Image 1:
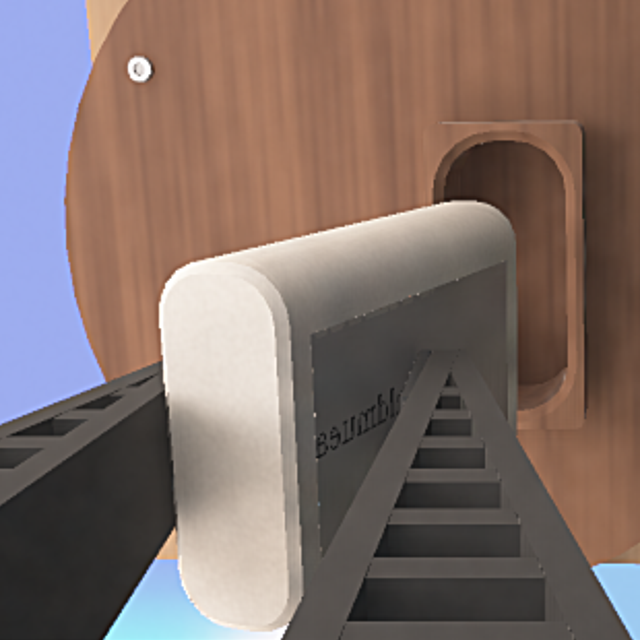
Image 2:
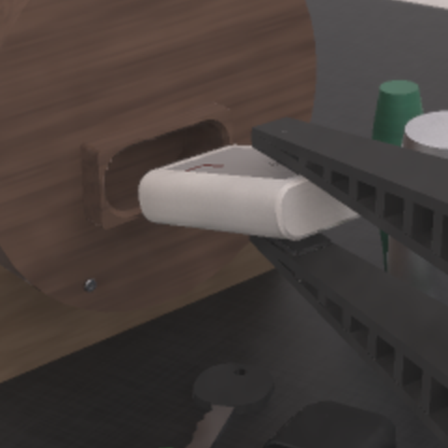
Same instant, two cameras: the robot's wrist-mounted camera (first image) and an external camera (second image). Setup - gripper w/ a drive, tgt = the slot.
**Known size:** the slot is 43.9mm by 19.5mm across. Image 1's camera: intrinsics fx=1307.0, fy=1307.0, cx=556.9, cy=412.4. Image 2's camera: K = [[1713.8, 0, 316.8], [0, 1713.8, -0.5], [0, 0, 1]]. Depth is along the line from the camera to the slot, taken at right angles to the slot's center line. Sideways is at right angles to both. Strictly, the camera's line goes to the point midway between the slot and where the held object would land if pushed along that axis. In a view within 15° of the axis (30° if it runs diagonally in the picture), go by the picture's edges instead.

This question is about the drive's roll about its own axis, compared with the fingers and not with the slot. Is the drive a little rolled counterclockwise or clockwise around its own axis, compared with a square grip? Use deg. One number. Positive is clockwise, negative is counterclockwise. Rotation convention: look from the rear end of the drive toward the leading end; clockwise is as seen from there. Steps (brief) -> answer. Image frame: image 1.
Across its leading end, its midline runs from (469, 208) to (473, 456)
Square in the fingers, that would run from (469, 208) to (473, 456)
So it's rolled about 0°
Answer: 0
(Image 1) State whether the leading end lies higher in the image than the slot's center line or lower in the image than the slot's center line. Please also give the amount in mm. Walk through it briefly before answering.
Leading end at (471, 335), slot at (505, 280)
Gap along the axis ≈ 19.4 mm
Pushed straight in, it lands at (487, 312)
Its miss has a component of 32.4 px down in the image
Scale that way ≈ 6.15 px/mm
Offset = 32.4 / 6.15 = 5.3 mm
Answer: Lower, 5.3 mm
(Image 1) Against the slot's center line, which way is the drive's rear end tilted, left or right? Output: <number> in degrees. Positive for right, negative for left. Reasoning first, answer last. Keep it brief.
Leading end at (471, 335)
50 mm back along its center line: (300, 419)
If it were straight, that would be at (412, 421)
The difference has a component of 115.6 px left
At about 8.86 px/mm, that's 115.6 / 8.86 = 13.0 mm
Its rear end leans asin(13.0 / 50) = 15° that way, so its leading end points right
Answer: -15
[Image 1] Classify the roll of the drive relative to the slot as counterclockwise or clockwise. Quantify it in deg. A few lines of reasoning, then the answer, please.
Across its leading end, its midline runs from (469, 208) to (473, 456)
Matched to the slot, that would run from (467, 208) to (475, 456)
So it's rolled about 1° clockwise
Answer: Clockwise, 1 degree
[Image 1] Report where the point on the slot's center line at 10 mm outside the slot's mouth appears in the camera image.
(498, 290)
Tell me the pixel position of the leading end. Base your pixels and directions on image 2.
(194, 182)
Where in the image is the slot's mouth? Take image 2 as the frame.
(168, 167)
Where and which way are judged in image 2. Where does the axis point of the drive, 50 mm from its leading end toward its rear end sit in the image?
(302, 193)
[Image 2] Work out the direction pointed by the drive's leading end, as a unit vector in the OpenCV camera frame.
[-0.63, 0.03, 0.78]
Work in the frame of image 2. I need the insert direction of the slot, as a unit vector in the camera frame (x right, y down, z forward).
[-0.66, -0.22, 0.71]
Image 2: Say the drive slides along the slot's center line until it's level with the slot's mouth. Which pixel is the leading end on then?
(154, 163)
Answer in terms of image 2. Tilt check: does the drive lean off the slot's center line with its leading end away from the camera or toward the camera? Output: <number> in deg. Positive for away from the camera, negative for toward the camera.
10
